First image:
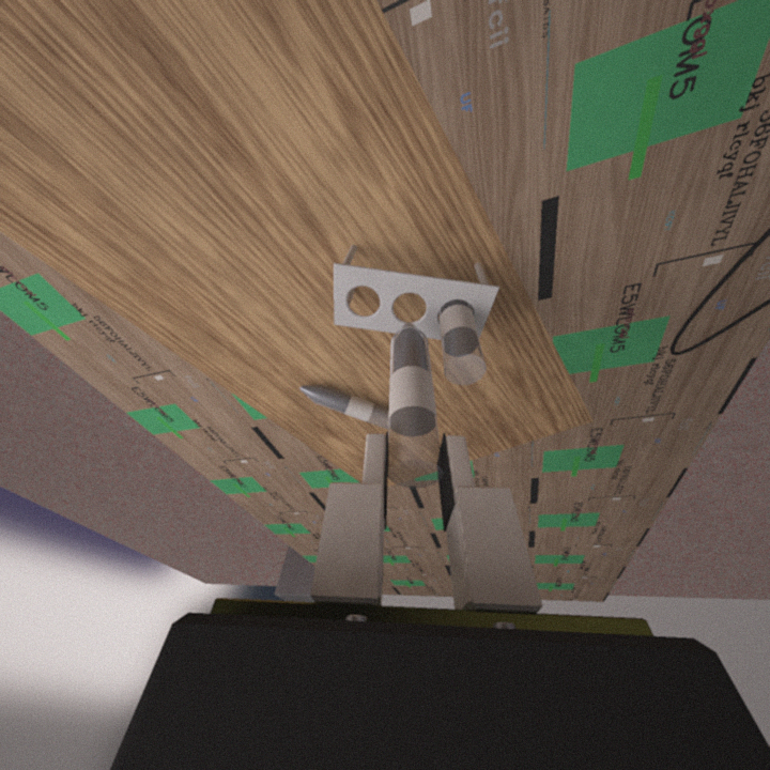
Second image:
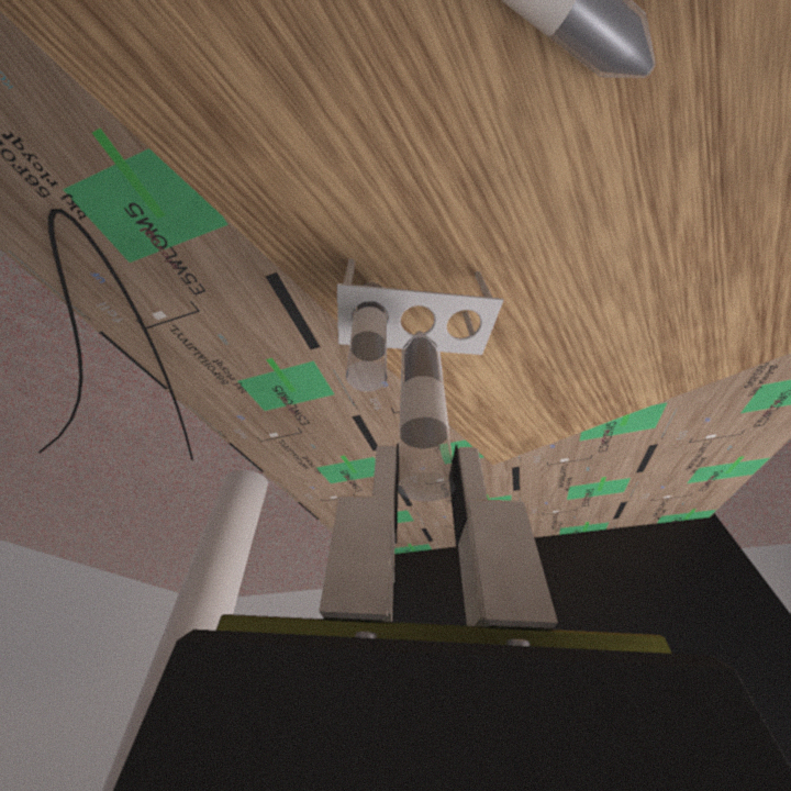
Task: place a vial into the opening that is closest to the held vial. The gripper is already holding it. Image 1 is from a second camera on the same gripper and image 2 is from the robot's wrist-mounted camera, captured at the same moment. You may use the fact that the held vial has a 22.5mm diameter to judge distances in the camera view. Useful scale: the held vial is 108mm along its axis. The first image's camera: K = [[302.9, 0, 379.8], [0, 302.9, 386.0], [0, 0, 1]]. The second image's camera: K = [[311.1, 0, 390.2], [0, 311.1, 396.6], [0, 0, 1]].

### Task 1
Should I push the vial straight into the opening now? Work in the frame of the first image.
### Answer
No. Swing the vial's back end 3.1 degrees to the left, pivoting on its tip. Move the vial 2.1 mm nearer to the camera. Then guide it straight in.
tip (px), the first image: (408, 325)
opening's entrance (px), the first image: (409, 309)
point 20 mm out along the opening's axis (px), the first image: (408, 324)
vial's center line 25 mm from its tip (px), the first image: (409, 348)
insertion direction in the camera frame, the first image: [0.10, -0.68, 0.73]
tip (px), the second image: (419, 334)
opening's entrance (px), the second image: (417, 321)
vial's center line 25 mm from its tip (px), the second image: (420, 358)
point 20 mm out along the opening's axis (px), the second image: (419, 338)
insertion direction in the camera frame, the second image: [-0.01, -0.72, 0.70]
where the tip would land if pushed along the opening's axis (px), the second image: (417, 319)
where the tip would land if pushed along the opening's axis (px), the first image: (409, 311)

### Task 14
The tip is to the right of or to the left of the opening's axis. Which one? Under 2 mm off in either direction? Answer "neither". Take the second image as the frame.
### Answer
neither
